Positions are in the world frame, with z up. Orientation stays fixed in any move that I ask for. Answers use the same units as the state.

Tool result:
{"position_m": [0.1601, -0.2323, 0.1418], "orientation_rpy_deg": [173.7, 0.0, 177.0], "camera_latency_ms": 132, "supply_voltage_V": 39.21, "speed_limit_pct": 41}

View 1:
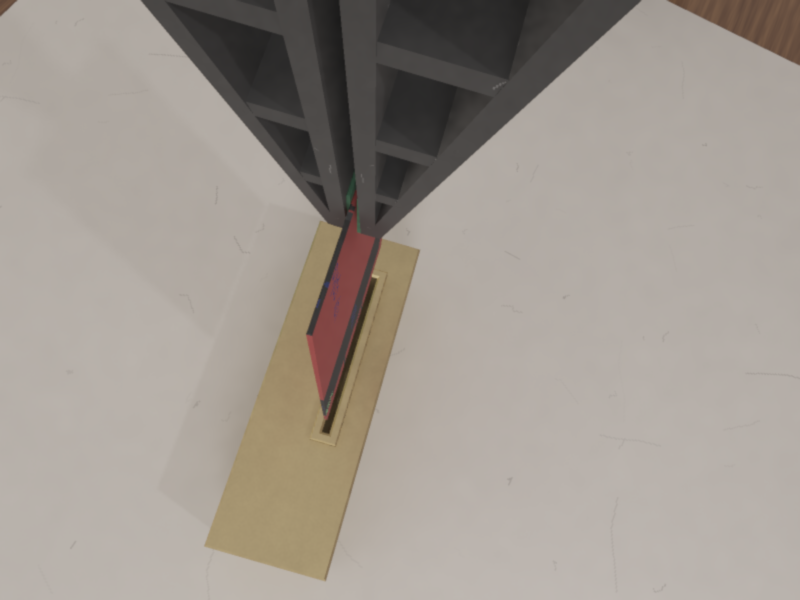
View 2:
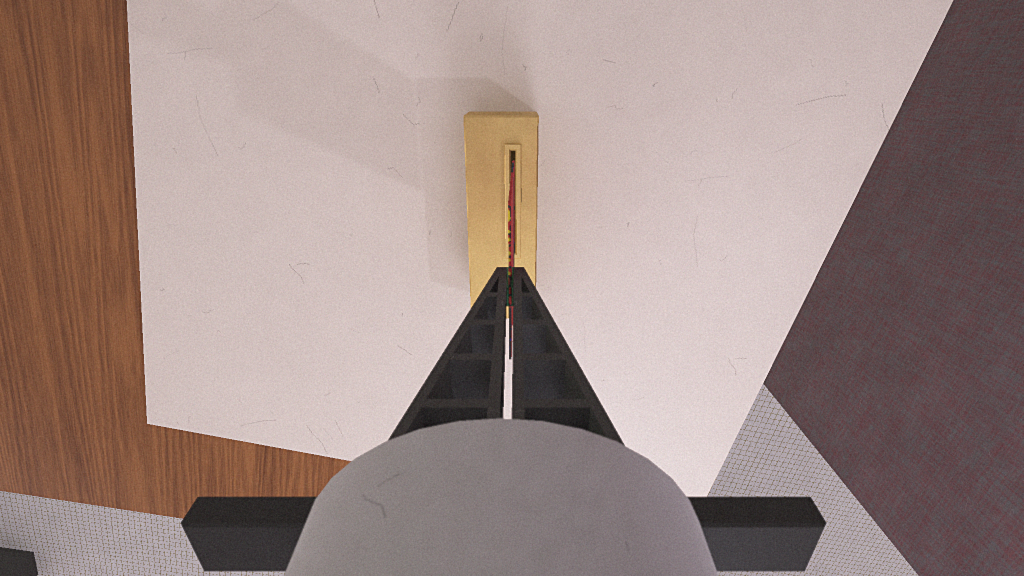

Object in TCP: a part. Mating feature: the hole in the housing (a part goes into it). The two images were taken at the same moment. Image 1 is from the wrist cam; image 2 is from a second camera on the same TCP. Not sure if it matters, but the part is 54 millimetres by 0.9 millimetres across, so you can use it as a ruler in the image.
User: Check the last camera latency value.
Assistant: 132 ms
